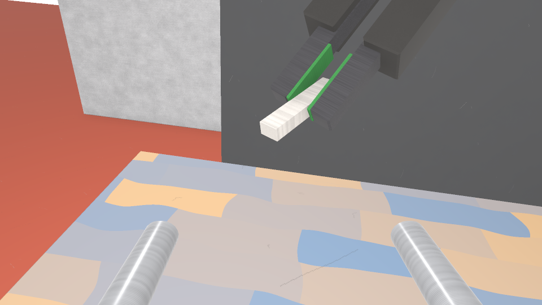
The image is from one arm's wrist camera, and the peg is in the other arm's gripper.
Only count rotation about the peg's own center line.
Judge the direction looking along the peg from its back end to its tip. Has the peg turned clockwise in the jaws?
Yes
